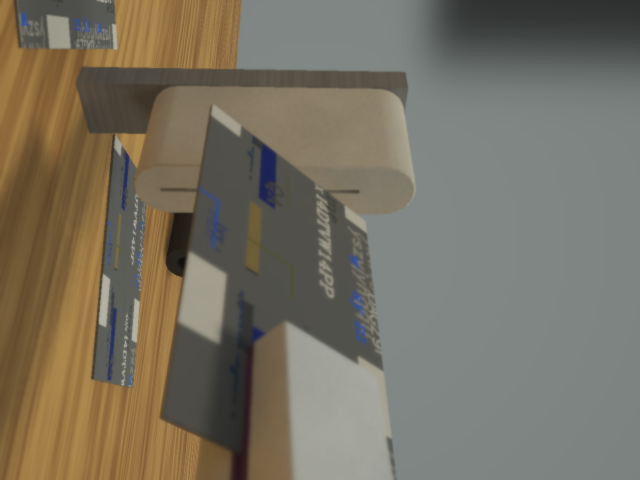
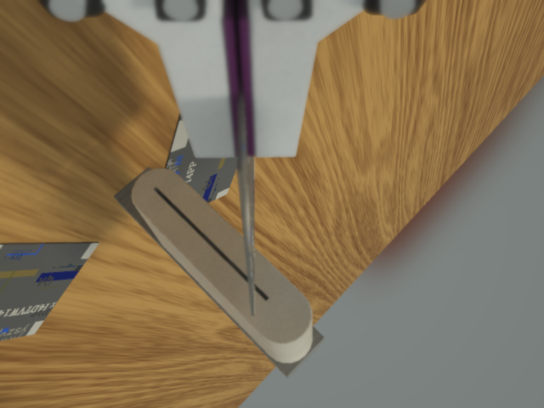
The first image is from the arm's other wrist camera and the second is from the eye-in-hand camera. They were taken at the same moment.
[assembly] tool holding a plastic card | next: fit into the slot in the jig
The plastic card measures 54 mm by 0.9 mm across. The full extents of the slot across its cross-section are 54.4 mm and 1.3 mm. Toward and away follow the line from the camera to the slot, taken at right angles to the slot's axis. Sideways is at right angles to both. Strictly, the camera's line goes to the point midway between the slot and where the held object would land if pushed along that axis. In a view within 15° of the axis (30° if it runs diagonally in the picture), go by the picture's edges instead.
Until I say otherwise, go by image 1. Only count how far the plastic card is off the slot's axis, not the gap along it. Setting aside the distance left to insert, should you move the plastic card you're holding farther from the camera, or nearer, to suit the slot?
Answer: Farther
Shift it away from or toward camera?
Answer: Away
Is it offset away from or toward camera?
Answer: Toward
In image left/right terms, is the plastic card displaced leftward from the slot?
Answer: No
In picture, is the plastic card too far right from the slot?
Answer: Yes
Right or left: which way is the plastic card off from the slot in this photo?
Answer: It's off to the right.
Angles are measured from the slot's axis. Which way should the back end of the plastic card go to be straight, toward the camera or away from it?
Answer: Away from the camera, by 5°.
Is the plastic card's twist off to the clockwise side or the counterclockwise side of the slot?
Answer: clockwise
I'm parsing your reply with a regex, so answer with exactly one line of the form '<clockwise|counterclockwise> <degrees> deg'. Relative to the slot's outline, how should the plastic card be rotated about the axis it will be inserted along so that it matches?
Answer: counterclockwise 44 deg
